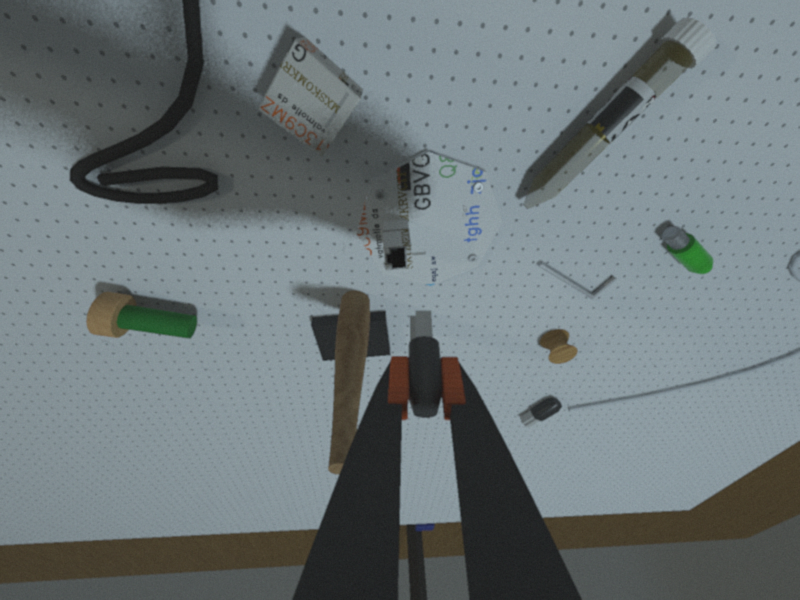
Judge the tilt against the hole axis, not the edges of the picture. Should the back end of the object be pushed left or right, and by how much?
Right, 4.6°
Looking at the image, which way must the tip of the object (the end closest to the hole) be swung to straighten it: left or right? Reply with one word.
left
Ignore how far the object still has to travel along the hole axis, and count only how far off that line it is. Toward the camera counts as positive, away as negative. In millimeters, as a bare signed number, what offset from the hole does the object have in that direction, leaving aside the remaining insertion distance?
-5.0
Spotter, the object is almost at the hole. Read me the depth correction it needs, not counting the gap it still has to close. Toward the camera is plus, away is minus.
+5.0 mm
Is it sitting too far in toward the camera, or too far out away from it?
Too far out away from it
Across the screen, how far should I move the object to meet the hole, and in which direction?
8.3 mm to the left
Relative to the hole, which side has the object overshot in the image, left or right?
Right
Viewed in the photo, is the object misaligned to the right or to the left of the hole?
Right
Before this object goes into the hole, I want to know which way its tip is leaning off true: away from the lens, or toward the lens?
Toward the lens
